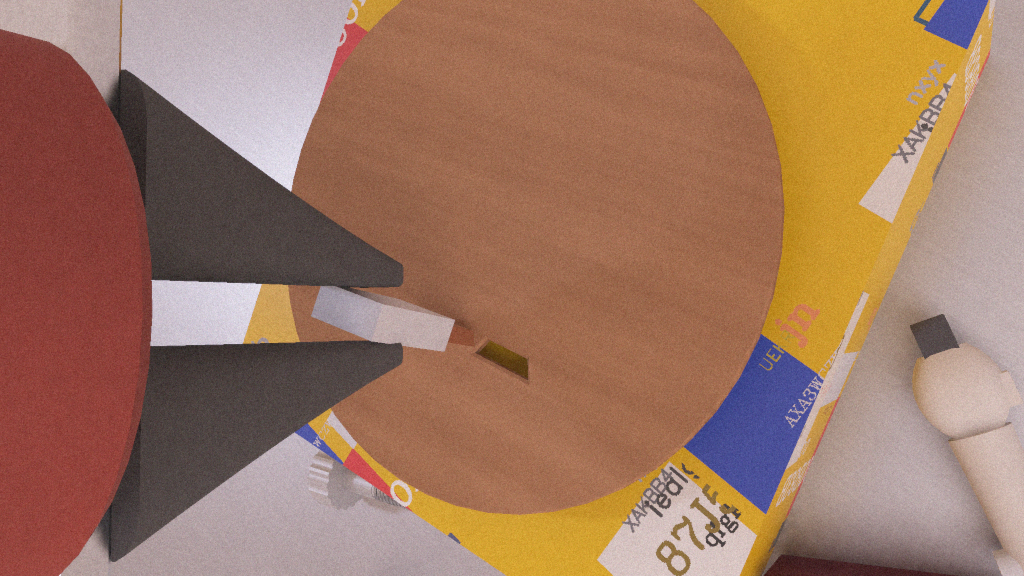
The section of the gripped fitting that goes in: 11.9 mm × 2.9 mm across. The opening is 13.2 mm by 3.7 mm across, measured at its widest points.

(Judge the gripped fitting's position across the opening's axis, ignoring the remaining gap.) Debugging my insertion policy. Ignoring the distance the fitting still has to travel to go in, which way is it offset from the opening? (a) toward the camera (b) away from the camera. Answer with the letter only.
b

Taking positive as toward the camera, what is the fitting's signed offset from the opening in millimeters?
-11.1 mm

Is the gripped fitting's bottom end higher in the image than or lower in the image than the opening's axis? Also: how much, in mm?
higher, 5.5 mm

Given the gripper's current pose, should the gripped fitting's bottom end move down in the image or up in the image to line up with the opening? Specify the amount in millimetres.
down, 5.5 mm

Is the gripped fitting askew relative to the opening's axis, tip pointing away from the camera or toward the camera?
away

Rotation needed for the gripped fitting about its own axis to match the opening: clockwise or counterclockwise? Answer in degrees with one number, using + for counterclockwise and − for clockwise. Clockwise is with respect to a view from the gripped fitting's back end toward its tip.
-5

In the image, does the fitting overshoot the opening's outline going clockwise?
No.

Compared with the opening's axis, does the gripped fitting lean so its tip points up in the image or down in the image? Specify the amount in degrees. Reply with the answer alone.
down, 5 degrees
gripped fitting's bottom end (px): (453, 331)
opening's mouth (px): (502, 357)
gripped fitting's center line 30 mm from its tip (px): (361, 313)
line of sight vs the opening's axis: 30 degrees
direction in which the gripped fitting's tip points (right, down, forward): [0.45, 0.15, 0.88]
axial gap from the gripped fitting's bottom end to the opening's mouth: 0.3 mm
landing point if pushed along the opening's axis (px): (454, 331)
